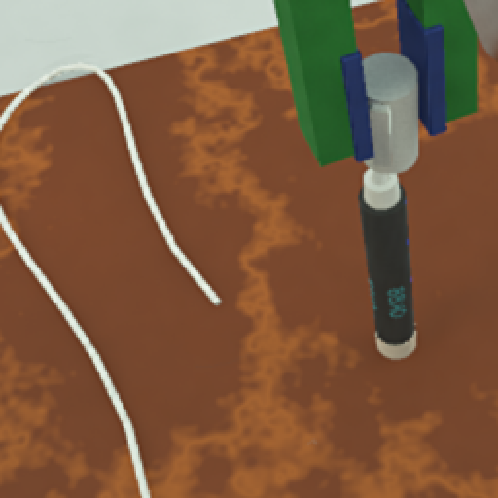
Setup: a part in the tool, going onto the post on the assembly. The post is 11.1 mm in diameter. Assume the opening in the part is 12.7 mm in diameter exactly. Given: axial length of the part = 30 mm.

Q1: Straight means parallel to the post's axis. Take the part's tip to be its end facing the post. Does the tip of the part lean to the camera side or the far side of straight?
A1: It leans to the far side, by 3.3°.
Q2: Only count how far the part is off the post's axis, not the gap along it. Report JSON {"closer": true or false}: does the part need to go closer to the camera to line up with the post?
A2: {"closer": false}
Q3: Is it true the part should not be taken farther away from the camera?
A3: No
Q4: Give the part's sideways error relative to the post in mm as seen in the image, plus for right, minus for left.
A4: +3.4 mm
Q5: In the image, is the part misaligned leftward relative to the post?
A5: No
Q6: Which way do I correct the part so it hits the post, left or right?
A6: left
